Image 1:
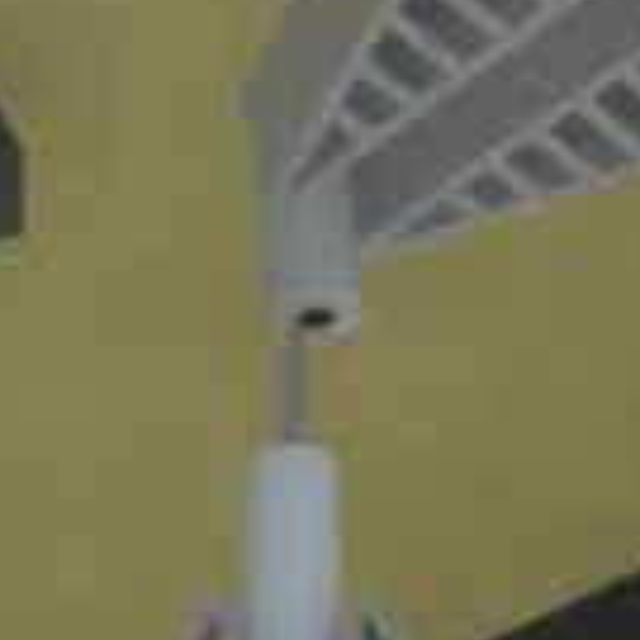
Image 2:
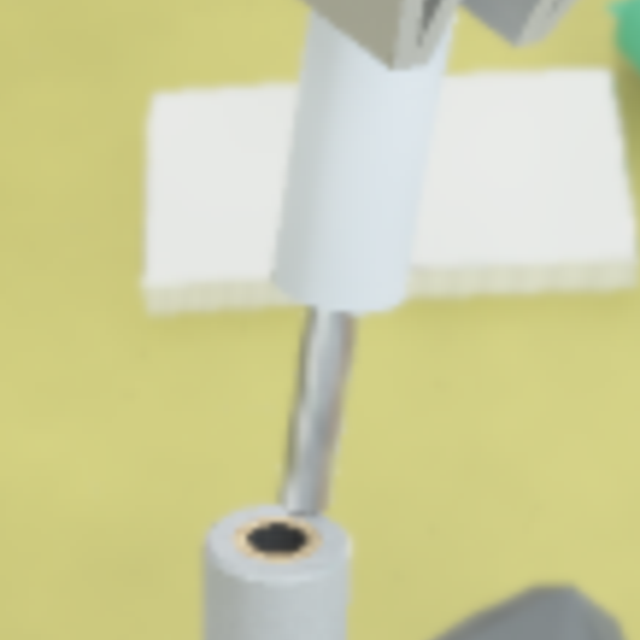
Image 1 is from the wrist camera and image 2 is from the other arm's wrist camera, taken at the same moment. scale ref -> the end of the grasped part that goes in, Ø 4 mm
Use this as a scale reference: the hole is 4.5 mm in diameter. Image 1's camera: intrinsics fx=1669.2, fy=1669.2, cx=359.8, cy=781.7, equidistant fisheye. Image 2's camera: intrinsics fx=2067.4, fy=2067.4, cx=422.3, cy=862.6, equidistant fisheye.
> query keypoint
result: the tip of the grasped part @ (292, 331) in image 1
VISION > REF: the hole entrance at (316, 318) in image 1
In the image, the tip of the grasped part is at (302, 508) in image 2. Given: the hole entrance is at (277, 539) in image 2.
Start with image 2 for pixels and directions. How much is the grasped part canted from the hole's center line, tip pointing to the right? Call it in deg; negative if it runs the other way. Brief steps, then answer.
Tip at (302, 508)
30 mm back along its center line: (364, 121)
If it were straight, that would be at (318, 119)
The difference has a component of 45.8 px to the right
At about 15.26 px/mm, that's 45.8 / 15.26 = 3.0 mm
Its tail end leans asin(3.0 / 30) = 6° that way, so its tip points to the left
Answer: -6
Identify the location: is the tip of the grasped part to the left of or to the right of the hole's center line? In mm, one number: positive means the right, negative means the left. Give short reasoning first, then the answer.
Tip at (302, 508), hole at (277, 539)
Gap along the axis ≈ 1.4 mm
Pushed straight in, it lands at (301, 525)
Its miss has a component of 23.6 px to the right
Scale that way ≈ 13.77 px/mm
Offset = 23.6 / 13.77 = 1.7 mm
Answer: 1.7
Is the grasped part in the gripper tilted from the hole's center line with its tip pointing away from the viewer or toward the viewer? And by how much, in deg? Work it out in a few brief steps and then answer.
If it were straight, the grasped part would be seen about 60° from end-on
It's seen about 60° from end-on
Its tail end leans 60 - 60 = 0°
Answer: 0°
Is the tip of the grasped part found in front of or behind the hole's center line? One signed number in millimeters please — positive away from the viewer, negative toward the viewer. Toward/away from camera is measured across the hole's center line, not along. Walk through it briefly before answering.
Image 2: tip at (302, 508), hole at (277, 539)
Image 1: tip at (292, 331), hole at (316, 318)
Let g be the gap along the axis, d the offset away from image 2's camera, and s the offset to the right in image 2
s ≈ 1.7 mm
In image 2 it looks 2.3 mm out along the axis: 0.85 g + 0.52 d = 2.3
In image 1 it looks -2.7 mm across the axis (right is positive): -0.8 d - 0.6 s = -2.7
Solving: g = 1.4 mm, d = 2.1 mm
Answer: 2.1
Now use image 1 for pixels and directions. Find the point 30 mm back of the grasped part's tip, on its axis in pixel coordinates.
(291, 571)
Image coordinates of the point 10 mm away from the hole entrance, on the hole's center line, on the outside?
(323, 396)
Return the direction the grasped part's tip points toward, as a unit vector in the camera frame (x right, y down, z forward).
[-0.02, -0.92, 0.38]
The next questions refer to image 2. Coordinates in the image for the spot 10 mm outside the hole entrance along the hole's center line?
(281, 417)
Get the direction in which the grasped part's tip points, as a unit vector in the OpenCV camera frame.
[-0.16, 0.76, 0.63]
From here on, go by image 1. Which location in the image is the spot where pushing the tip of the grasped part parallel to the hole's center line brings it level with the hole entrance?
(291, 320)
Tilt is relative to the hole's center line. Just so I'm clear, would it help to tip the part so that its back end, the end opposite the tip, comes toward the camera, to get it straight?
No
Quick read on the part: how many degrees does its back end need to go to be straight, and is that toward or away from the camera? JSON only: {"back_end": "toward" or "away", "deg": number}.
{"back_end": "away", "deg": 4}
